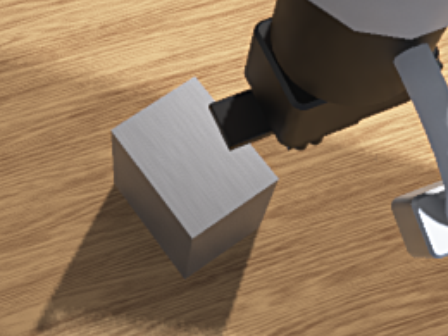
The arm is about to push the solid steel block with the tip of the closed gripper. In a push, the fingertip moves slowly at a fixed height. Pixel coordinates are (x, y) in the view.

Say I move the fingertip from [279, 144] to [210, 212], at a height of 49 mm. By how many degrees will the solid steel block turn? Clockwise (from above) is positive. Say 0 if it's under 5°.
45
